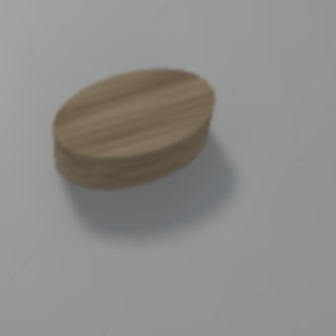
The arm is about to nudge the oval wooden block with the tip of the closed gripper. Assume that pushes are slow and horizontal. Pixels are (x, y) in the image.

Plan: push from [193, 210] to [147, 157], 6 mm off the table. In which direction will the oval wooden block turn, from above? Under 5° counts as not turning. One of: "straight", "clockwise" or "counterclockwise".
straight
